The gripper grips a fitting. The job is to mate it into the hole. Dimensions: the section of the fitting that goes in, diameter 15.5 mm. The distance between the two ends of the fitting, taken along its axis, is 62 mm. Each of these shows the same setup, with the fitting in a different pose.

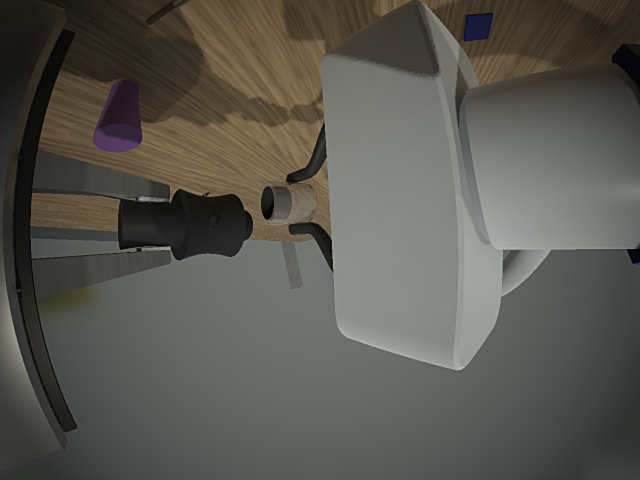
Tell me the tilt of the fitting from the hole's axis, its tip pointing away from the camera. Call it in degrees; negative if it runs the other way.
15.6

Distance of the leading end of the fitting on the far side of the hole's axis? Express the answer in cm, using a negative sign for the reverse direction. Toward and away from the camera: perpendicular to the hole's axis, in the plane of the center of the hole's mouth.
0.65

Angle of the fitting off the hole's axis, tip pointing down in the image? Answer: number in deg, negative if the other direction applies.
3.4
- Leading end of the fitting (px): [244, 225]
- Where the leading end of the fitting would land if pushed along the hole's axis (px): [262, 224]

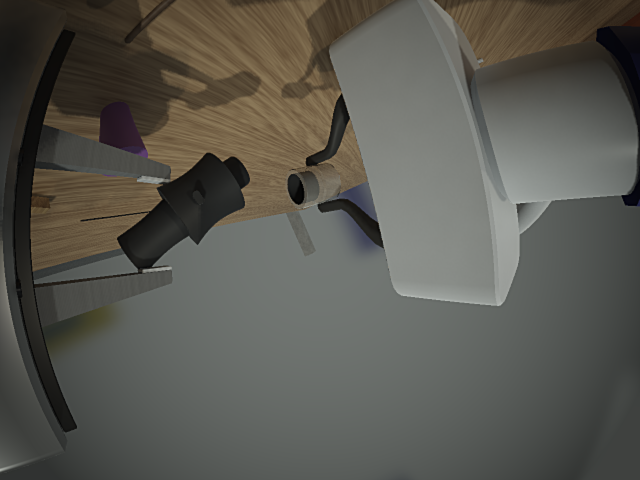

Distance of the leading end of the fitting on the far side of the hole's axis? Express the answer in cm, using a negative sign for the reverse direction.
-0.29

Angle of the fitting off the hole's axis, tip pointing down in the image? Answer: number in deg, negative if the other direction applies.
-20.5
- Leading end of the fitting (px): [239, 170]
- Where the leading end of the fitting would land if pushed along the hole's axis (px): [291, 159]

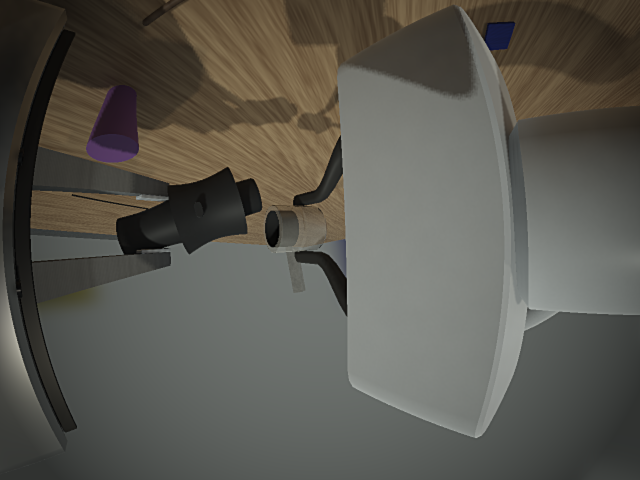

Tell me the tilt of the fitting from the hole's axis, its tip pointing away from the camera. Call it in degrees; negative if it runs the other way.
-8.7

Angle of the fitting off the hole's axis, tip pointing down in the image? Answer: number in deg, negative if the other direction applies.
-17.9
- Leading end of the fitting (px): [256, 194]
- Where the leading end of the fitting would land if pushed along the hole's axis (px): [271, 195]

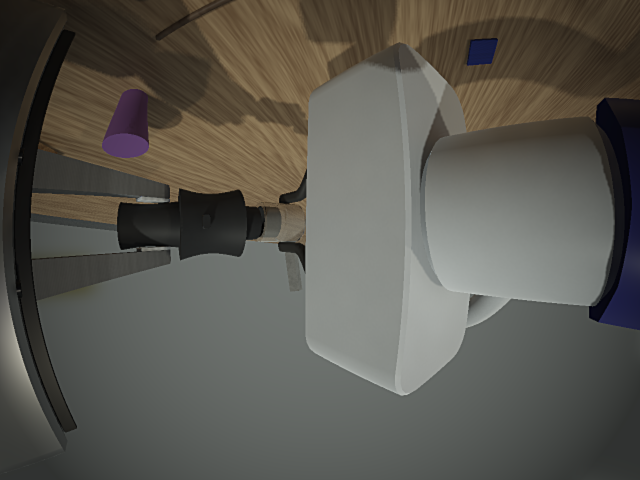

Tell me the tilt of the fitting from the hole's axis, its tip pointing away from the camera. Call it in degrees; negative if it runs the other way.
0.0

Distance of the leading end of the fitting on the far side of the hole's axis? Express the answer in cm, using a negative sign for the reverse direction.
-1.68

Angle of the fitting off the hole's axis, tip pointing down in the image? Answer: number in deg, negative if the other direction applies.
-2.3
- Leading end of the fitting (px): [256, 222]
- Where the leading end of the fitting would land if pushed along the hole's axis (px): [271, 223]

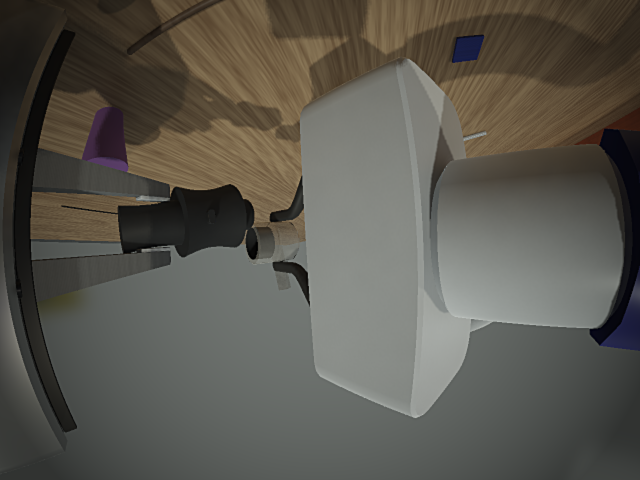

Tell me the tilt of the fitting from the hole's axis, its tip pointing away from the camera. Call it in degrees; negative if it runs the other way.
10.0

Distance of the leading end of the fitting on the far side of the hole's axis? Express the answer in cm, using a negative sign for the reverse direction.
-0.36

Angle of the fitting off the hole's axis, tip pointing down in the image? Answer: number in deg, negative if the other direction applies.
-4.5
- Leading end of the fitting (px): [246, 214]
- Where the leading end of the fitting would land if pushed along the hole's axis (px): [252, 214]

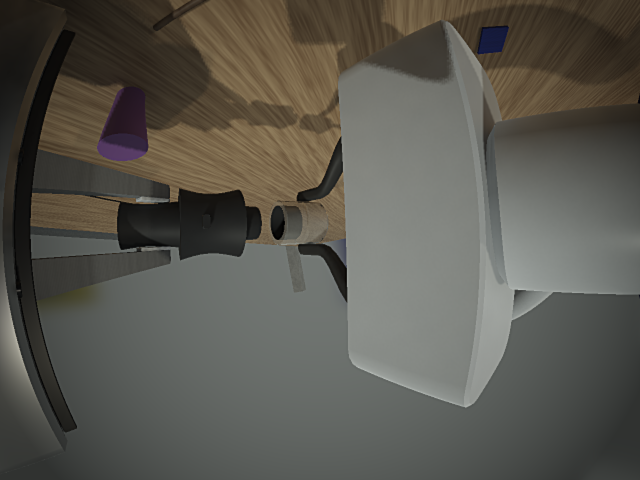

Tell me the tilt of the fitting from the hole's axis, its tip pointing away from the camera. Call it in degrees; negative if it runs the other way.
0.0

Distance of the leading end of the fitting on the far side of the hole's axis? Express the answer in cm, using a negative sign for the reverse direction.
0.00

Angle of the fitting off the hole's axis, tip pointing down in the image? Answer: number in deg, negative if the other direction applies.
0.0
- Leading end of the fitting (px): [256, 222]
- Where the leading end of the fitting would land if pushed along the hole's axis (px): [277, 222]

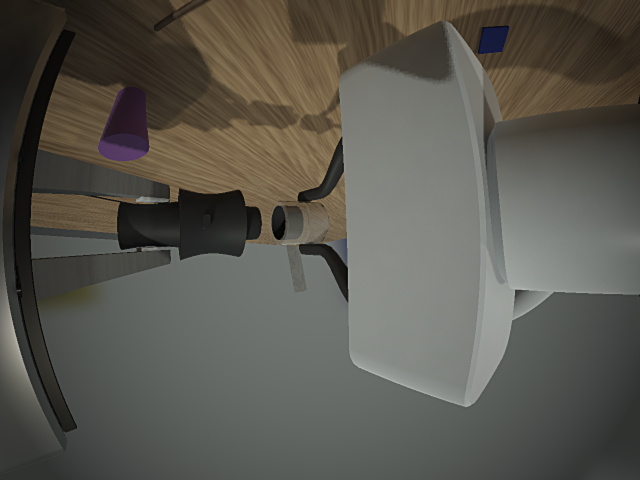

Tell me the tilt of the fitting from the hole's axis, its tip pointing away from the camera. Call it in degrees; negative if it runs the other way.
0.2

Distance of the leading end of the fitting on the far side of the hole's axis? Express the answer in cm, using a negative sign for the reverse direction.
0.00

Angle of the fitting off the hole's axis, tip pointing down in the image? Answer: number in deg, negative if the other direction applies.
0.0
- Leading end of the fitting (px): [256, 222]
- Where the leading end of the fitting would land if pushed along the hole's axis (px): [278, 222]

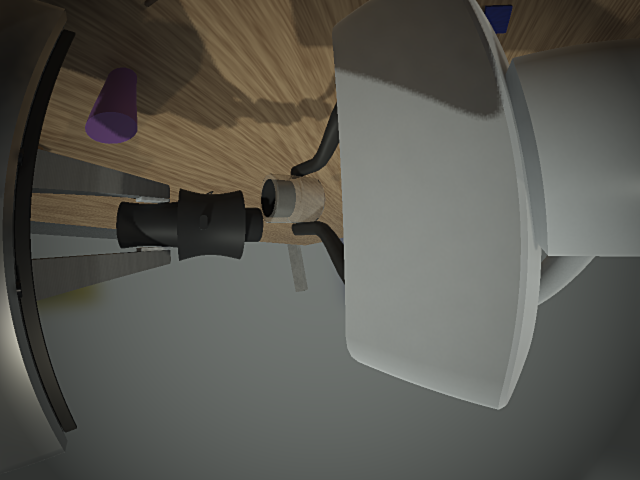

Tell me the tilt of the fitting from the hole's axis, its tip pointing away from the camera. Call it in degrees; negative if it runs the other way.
-4.9

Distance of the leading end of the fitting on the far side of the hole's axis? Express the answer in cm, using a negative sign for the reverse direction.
0.58

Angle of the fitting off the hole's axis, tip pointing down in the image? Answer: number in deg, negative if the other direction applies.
1.0
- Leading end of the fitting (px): [258, 224]
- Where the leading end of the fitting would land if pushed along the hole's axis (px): [262, 224]
